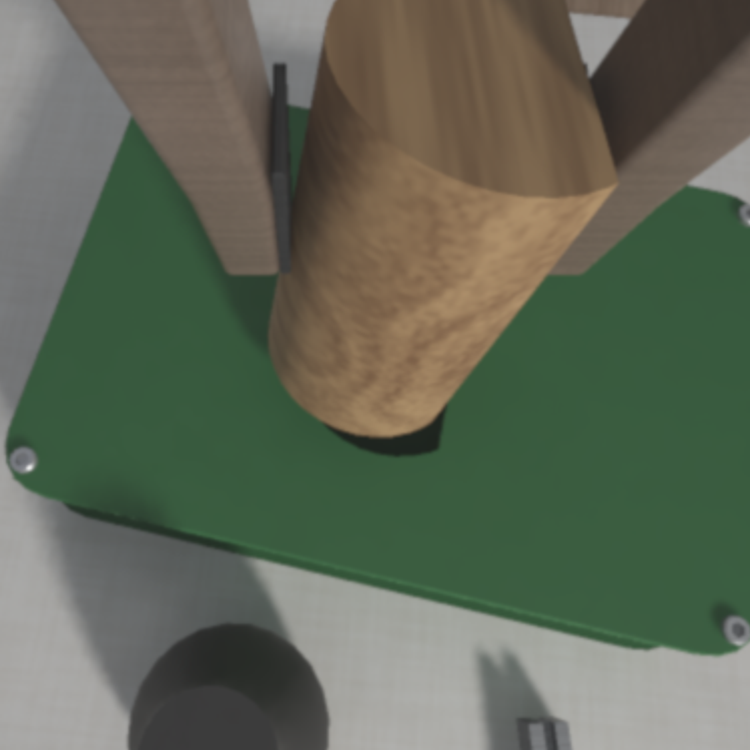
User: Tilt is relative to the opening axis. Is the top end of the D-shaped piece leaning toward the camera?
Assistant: No
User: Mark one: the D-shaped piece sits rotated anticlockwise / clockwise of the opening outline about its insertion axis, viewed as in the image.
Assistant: anticlockwise
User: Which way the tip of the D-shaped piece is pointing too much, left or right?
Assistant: It points too much to the left.
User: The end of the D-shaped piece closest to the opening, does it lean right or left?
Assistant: It leans left.
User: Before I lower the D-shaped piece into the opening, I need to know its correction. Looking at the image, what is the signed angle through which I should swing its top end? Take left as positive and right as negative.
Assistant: 5°
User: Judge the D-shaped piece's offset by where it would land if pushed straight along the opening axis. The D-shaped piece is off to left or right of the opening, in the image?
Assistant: Left
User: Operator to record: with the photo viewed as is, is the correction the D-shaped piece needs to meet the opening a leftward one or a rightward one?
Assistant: Rightward
